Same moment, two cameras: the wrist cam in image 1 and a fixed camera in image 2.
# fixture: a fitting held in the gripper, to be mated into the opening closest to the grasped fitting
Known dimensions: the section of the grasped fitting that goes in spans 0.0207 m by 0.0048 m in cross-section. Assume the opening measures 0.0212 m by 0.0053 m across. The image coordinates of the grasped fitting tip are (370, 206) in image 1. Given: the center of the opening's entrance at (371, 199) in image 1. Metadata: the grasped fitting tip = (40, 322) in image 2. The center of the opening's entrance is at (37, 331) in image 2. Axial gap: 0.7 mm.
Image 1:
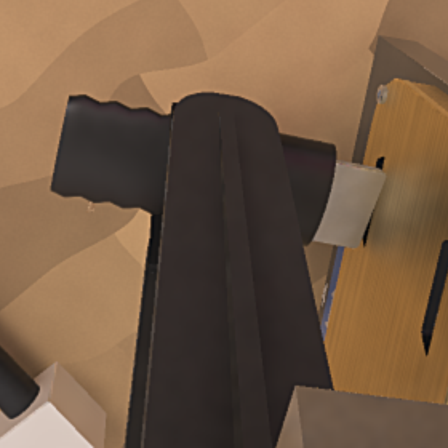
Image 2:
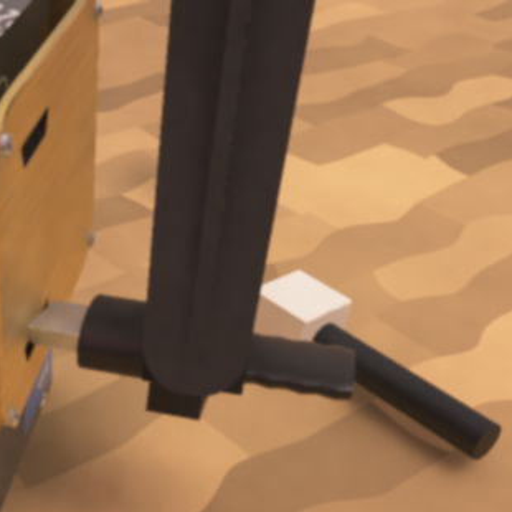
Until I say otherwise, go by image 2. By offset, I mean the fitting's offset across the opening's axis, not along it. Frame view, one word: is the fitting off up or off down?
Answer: up
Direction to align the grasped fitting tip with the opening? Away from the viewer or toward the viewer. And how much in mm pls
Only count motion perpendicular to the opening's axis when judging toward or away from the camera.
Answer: 0.4 mm away
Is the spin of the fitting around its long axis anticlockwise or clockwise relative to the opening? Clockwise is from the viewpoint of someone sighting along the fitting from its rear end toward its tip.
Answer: clockwise
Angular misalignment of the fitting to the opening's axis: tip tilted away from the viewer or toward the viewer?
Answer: away
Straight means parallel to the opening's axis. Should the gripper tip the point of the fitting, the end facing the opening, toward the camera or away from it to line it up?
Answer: Toward the camera
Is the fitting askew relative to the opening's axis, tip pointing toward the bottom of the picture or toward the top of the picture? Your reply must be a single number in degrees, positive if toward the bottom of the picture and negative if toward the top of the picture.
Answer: -1.5
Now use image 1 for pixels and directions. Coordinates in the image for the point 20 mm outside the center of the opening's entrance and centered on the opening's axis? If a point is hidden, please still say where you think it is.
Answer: (283, 186)
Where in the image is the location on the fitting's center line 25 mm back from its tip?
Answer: (259, 184)
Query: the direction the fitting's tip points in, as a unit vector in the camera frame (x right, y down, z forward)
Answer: [0.97, 0.21, 0.11]
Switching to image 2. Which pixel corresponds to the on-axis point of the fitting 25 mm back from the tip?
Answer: (149, 340)
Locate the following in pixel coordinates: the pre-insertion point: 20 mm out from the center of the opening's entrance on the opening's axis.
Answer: (124, 344)
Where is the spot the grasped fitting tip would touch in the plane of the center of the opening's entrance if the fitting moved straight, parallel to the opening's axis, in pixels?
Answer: (38, 321)
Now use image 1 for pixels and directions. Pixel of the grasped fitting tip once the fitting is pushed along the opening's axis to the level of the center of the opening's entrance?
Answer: (373, 206)
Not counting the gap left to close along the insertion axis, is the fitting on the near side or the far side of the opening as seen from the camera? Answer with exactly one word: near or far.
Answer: near
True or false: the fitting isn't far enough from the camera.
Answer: True
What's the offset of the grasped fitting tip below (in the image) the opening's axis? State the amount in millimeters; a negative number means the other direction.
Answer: 1.5
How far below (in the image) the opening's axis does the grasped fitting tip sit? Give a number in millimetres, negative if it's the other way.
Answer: 1.5
